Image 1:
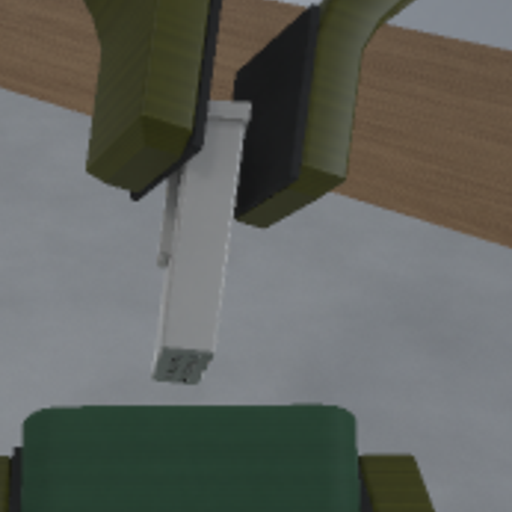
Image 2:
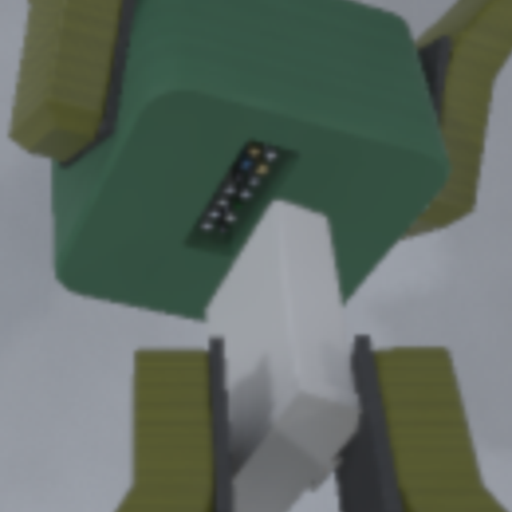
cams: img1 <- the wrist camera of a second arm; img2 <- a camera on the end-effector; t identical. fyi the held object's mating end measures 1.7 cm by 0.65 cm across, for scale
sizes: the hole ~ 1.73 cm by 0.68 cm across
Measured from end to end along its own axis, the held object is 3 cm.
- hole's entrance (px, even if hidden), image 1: [198, 436]
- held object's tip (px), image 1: [180, 368]
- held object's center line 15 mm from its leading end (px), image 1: [195, 253]
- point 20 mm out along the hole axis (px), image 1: [195, 287]
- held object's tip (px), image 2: [264, 266]
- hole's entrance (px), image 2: [239, 201]
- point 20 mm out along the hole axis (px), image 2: [260, 338]
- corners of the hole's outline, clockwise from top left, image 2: [247, 138], [303, 153], [232, 257], [181, 246]
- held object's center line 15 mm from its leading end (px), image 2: [273, 358]
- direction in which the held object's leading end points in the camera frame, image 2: [0.06, -0.75, 0.66]
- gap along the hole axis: 9.1 mm
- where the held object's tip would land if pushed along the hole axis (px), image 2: [254, 207]
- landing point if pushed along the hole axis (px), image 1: [181, 437]
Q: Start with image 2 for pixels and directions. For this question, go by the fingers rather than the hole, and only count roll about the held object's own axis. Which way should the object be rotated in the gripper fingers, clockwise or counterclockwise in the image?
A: Counterclockwise
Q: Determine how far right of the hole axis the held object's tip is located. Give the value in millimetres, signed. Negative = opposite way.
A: 1.6
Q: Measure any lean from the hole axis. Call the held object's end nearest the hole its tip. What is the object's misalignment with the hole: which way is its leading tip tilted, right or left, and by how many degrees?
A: Right, 2 degrees
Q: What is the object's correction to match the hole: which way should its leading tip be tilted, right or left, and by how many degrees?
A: Left, 2 degrees
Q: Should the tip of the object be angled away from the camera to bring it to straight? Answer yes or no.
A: no
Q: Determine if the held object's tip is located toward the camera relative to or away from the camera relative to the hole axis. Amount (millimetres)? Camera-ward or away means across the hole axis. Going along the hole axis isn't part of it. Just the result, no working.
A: 1.3 mm away
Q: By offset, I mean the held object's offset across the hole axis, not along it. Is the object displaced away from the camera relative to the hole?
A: Yes
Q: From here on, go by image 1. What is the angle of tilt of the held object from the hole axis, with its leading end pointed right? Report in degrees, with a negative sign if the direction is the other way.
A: -8
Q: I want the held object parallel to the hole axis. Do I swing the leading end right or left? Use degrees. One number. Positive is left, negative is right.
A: -8
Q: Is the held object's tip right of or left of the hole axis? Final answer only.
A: left
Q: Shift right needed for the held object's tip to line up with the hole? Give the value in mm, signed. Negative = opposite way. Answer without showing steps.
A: 2.0
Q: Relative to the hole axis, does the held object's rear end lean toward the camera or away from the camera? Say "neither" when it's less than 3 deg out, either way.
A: toward
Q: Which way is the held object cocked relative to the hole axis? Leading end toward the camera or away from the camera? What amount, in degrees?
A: 6 deg away
